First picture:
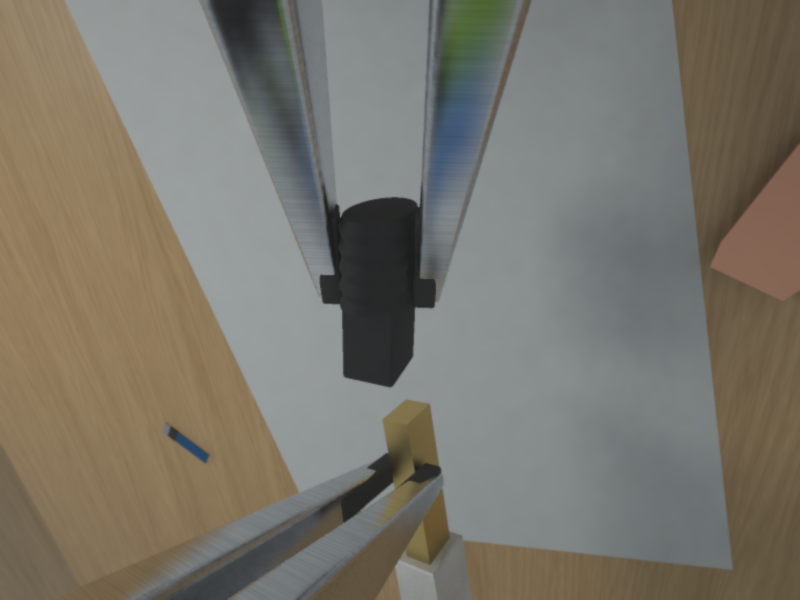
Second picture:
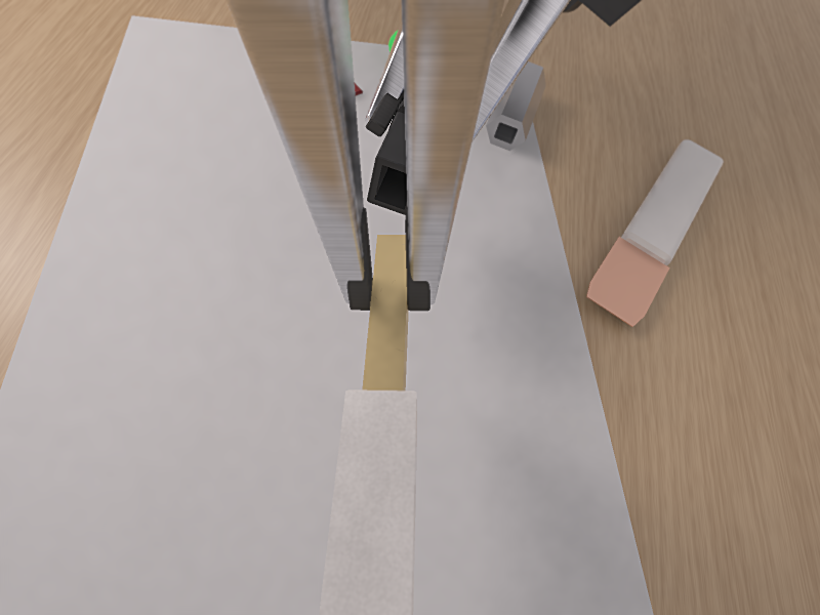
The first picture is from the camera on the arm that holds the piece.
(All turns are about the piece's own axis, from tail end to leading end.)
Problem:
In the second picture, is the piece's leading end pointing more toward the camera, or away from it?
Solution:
toward
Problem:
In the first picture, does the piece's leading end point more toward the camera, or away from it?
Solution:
away
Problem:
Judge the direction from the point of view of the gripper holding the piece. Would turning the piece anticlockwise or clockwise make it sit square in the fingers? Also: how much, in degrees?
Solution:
anticlockwise, 17.1°
